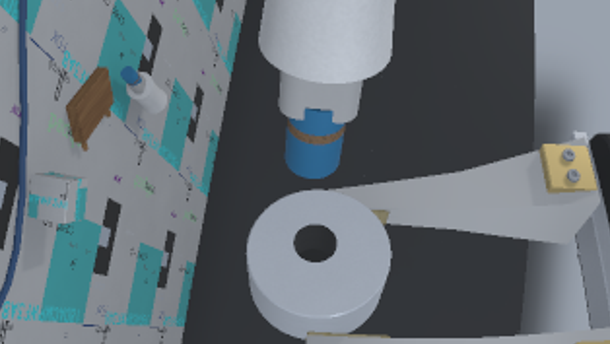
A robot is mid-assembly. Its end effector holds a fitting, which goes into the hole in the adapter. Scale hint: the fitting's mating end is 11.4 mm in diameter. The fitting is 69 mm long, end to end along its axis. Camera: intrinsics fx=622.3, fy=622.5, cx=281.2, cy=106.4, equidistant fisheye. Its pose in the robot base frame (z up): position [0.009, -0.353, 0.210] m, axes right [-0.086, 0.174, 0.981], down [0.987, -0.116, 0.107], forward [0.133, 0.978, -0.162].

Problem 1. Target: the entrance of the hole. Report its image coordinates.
[315, 243]
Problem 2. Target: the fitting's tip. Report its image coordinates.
[311, 160]
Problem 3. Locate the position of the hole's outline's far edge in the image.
[316, 224]
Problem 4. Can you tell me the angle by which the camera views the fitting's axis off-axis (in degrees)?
45°
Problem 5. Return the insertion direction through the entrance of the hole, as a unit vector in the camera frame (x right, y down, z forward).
[0.01, 0.65, 0.76]
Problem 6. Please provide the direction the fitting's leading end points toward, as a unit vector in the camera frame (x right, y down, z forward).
[-0.05, 0.76, 0.64]
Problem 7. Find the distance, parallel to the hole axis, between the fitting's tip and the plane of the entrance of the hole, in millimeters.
44.1 mm
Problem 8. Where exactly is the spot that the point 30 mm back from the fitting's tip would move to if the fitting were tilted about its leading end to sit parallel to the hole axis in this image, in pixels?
[317, 59]
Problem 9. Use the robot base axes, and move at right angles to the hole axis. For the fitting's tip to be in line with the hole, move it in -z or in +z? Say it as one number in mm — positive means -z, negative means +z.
-1.8
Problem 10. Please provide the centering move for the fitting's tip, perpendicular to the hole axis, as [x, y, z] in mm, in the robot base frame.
[-2.6, 3.0, 1.8]
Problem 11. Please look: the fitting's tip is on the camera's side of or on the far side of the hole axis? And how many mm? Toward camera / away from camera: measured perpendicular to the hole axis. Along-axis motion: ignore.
camera's side, 3.7 mm
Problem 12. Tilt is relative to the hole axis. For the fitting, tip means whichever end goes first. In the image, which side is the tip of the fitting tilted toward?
Left
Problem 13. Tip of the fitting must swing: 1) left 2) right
2
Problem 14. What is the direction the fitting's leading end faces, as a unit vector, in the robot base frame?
[0.84, 0.53, -0.07]
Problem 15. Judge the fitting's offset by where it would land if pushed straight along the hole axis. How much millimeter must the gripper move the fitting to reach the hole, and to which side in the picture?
2.2 mm to the right
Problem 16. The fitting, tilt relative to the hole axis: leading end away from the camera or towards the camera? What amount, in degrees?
towards, 10°
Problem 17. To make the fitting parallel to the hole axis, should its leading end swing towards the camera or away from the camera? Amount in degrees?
away, 10°
